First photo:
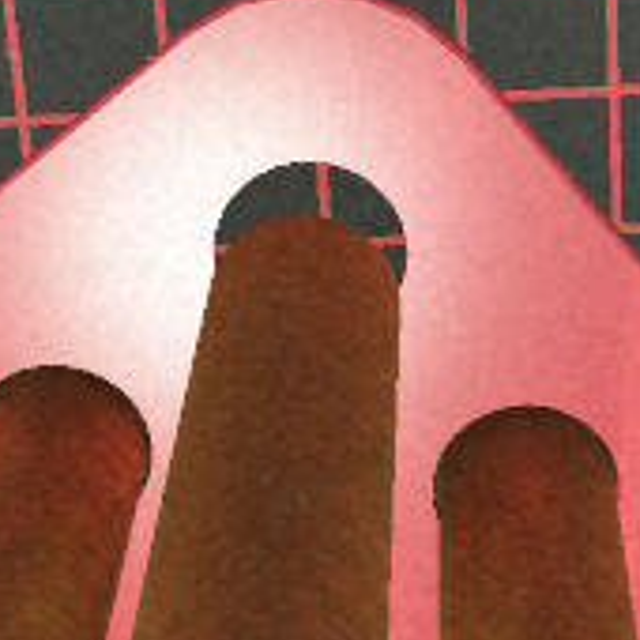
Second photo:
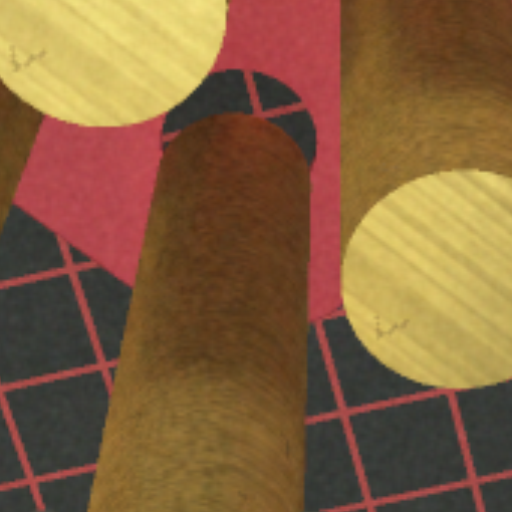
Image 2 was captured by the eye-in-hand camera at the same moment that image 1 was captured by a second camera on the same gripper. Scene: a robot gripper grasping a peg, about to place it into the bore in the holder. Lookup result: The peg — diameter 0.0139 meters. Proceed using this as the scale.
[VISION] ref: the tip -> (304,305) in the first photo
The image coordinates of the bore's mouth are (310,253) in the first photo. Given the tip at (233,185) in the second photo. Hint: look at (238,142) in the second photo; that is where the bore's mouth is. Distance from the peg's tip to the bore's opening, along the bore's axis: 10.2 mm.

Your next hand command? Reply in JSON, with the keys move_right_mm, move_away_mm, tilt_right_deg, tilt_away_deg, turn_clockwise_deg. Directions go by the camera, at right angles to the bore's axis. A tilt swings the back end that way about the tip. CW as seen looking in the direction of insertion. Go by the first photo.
{"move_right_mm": 0.0, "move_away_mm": 0.0, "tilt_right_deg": 0, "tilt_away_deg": 0, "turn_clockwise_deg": 0}
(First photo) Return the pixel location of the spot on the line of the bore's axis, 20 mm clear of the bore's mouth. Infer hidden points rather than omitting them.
(297,361)
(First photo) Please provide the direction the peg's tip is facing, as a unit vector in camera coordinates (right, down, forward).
[0.02, -0.40, 0.92]
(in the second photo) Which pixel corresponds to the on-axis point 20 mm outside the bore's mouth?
(228,229)
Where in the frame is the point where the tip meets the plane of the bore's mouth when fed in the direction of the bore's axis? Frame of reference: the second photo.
(238,143)
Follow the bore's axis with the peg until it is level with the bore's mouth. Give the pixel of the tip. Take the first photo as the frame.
(310,253)
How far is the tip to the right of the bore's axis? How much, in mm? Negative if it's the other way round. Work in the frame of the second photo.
0.0
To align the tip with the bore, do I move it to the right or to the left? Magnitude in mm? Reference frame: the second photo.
0.0 mm
